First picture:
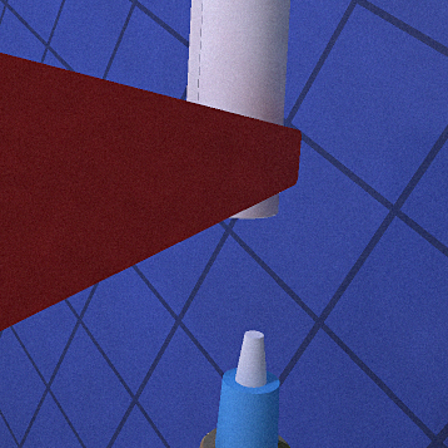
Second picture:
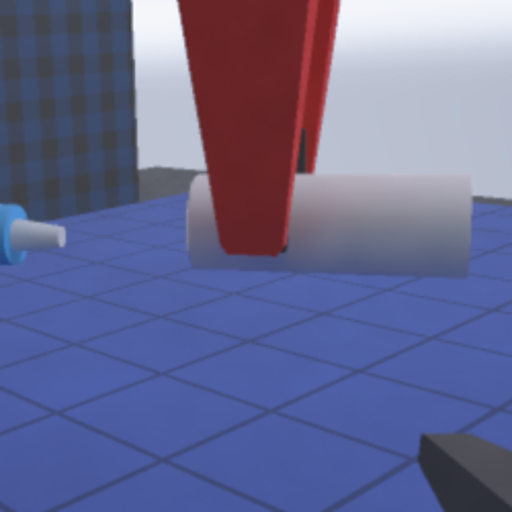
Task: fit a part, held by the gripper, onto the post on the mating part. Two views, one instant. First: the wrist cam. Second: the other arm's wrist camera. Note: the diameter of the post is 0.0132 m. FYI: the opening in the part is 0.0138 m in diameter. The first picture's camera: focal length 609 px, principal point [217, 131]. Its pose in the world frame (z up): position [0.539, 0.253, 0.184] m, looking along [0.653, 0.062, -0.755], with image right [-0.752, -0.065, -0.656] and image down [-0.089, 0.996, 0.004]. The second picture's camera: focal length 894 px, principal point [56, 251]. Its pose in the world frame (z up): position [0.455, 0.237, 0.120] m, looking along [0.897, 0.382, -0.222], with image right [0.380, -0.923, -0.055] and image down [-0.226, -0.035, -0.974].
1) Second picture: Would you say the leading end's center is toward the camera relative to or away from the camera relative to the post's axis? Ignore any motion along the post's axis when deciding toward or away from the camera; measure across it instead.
Away

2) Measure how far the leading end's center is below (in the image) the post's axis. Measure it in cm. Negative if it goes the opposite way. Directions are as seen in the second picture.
-0.3

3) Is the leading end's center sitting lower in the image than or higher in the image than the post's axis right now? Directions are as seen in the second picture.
Higher
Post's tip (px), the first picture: [254, 334]
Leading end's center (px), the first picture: [235, 210]
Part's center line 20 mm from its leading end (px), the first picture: [240, 113]
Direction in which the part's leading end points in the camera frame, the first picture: [-0.05, 1.00, 0.06]
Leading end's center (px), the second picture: [197, 222]
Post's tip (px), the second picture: [62, 236]
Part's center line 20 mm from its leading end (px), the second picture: [307, 223]
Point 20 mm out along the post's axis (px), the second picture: [162, 240]
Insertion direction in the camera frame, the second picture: [-0.92, -0.03, 0.38]
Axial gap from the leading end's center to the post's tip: 2.5 cm
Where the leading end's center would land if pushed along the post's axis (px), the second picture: [71, 219]
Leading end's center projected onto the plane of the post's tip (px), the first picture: [227, 329]

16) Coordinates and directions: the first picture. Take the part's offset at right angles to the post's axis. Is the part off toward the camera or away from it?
away

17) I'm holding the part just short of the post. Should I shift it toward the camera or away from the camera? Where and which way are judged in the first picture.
I should shift it toward the camera.
